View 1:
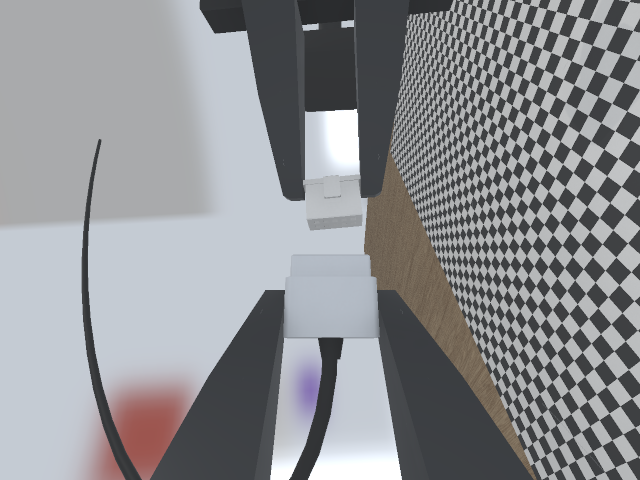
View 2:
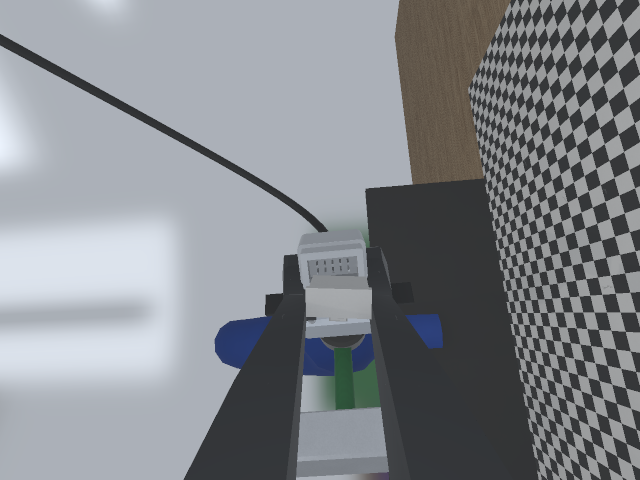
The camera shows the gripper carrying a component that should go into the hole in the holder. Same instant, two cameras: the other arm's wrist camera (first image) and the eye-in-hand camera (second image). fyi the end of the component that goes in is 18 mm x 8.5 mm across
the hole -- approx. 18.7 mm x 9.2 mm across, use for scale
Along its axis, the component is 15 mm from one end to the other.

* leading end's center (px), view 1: (335, 222)
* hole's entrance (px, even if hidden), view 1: (329, 260)
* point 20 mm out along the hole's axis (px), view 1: (329, 204)
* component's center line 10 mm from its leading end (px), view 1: (333, 197)
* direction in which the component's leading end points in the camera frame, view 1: [0.05, 0.90, -0.44]
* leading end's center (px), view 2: (339, 287)
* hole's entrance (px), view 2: (333, 269)
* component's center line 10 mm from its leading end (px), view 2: (338, 297)
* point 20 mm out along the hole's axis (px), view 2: (334, 292)
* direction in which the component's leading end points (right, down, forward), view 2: [0.08, -0.14, 0.99]
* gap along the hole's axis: 12.2 mm
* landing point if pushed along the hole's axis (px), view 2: (338, 274)
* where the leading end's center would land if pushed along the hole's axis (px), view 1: (335, 258)
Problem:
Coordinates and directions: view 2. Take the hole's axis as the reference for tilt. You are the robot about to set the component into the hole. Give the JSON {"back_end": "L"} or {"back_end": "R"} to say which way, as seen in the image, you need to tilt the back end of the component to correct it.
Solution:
{"back_end": "R"}
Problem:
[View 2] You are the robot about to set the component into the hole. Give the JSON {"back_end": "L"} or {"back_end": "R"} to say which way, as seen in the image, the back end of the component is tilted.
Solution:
{"back_end": "L"}
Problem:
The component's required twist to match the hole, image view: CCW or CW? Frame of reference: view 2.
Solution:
CCW
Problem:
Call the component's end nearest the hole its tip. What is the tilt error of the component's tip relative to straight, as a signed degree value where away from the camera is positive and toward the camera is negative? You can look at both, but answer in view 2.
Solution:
+7°
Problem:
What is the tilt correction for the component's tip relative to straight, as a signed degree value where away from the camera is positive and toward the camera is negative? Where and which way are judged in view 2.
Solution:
-7°
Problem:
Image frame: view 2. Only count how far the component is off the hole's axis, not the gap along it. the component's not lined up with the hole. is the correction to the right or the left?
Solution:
to the left
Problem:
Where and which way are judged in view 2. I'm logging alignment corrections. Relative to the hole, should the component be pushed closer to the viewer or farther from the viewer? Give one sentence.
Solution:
It should be pushed closer to the viewer.
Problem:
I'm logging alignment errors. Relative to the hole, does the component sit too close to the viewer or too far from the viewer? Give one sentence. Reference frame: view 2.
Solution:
It sits too far from the viewer.
